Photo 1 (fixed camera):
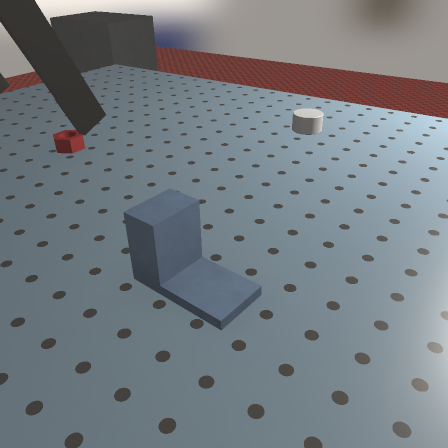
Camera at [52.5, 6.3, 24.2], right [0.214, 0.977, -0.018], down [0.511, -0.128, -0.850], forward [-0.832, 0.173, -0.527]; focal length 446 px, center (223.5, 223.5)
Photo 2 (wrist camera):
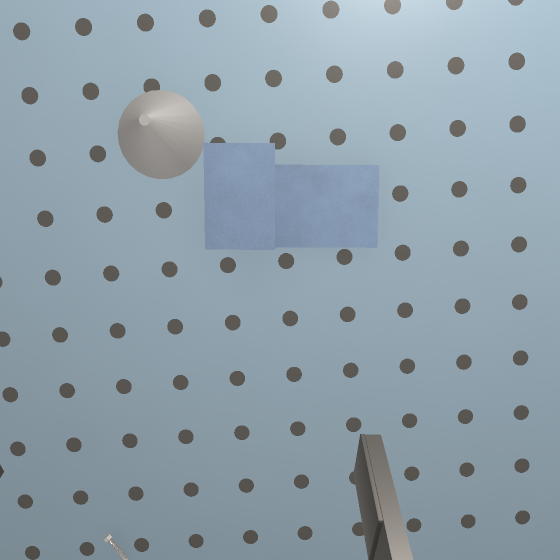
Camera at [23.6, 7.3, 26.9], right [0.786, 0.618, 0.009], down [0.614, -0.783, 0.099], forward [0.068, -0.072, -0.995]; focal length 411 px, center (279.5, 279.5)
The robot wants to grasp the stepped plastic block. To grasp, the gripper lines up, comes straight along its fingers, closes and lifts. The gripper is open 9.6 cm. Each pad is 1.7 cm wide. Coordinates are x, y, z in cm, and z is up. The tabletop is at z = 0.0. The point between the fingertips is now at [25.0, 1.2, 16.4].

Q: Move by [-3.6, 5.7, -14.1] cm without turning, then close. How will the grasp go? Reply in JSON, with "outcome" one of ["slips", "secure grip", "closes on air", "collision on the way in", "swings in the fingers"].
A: {"outcome": "secure grip"}

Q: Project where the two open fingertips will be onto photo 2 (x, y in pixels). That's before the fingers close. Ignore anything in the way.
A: [161, 220] and [324, 222]

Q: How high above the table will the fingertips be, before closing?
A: 2.3 cm
